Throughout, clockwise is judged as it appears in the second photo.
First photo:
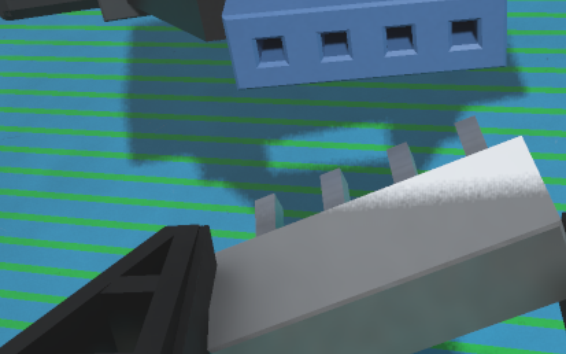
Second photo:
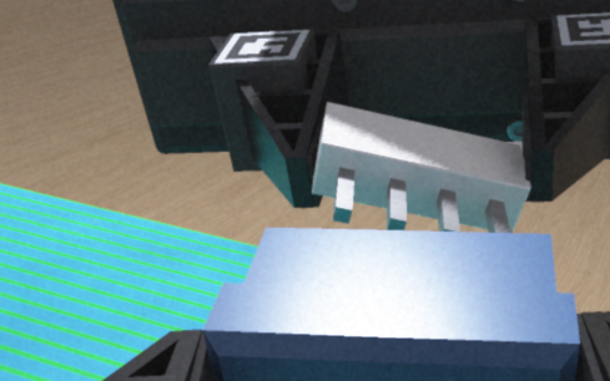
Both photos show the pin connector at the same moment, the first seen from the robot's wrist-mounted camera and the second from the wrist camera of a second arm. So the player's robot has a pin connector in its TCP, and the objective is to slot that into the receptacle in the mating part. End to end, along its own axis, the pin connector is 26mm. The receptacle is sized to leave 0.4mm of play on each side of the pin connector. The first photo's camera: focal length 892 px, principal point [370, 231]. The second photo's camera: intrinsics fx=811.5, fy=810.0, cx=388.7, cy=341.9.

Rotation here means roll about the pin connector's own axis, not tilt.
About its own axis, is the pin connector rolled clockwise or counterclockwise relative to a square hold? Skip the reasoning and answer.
clockwise
